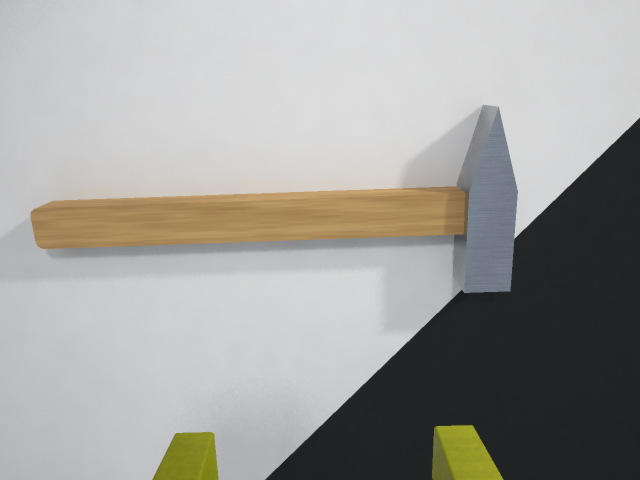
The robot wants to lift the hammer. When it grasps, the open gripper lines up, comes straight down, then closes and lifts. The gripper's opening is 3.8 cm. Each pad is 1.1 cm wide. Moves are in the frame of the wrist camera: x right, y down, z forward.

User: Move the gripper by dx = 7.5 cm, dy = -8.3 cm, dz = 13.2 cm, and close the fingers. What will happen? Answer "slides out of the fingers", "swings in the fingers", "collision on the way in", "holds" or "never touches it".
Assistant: holds
